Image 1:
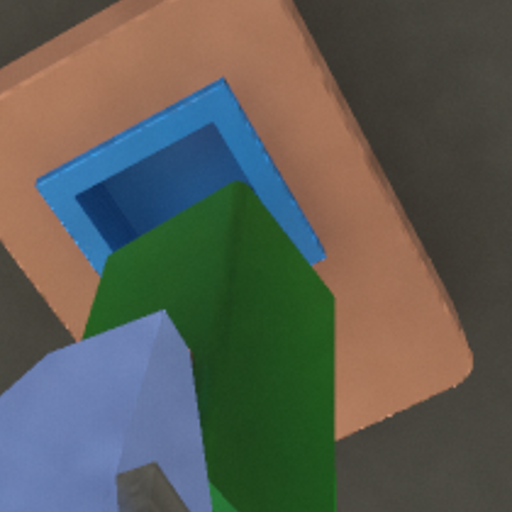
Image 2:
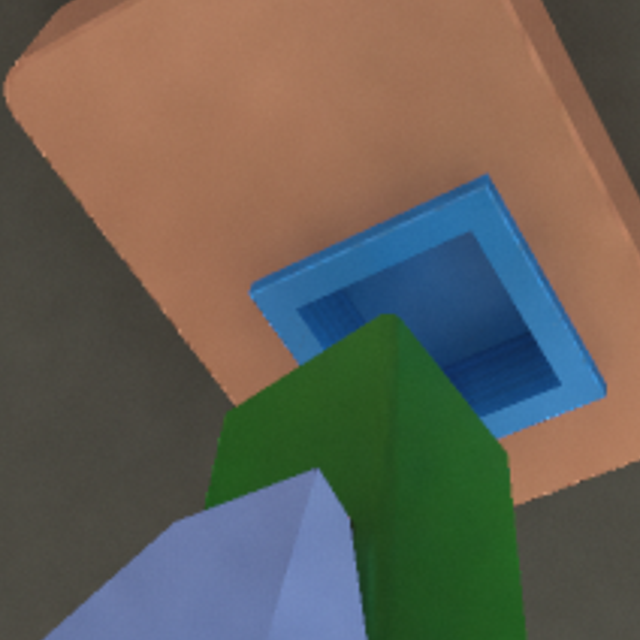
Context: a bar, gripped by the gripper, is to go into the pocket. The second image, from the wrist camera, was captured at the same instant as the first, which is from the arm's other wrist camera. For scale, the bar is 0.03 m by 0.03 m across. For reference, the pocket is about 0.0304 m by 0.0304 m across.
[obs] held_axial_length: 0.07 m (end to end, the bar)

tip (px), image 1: [221, 281]
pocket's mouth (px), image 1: [184, 223]
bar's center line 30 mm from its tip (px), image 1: [205, 390]
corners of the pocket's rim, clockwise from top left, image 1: [73, 196], [213, 121], [290, 250], [158, 317]
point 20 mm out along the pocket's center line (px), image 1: [181, 272]
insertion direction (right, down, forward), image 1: [-0.06, -0.51, 0.86]
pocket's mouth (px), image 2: [430, 347]
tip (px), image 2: [367, 440]
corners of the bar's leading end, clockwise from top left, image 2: [217, 418], [391, 307], [514, 461], [346, 558]
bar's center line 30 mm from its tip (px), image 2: [360, 569]
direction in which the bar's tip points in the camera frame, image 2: [-0.03, -0.56, 0.83]
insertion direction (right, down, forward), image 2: [0.06, -0.63, 0.77]
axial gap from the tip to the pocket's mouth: 24 mm
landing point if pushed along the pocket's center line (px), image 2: [385, 346]
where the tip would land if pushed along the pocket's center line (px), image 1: [220, 222]

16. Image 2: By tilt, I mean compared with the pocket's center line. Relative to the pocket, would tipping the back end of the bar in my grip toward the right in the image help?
No

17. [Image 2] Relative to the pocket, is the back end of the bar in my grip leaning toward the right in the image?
Yes

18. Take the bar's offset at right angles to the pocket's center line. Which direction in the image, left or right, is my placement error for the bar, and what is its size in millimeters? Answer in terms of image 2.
Left, 7 mm

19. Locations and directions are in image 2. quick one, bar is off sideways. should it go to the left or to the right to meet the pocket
to the right

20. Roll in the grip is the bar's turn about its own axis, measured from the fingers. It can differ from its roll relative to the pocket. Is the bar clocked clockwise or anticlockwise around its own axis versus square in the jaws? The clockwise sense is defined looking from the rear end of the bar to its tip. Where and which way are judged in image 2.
anticlockwise

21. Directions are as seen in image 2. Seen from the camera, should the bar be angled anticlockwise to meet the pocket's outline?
No

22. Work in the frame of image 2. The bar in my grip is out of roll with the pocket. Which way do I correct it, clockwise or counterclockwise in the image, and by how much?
Clockwise, by 5.9°.

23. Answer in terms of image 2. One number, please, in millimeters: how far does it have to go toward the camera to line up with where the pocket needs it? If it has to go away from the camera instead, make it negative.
+1 mm

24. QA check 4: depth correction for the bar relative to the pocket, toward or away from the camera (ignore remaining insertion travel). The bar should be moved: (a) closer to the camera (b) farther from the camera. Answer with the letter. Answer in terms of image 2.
a

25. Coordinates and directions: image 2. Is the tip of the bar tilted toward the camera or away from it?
away

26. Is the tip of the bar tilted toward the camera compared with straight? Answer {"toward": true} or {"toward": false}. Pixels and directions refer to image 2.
{"toward": false}

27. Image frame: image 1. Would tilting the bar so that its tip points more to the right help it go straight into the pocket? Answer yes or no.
no

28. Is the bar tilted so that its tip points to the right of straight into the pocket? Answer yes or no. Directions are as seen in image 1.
yes

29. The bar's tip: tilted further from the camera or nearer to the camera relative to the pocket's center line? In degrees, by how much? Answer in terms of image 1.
nearer, 5.4°

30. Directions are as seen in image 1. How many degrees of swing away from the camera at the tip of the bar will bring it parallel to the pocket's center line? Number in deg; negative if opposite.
+5.4
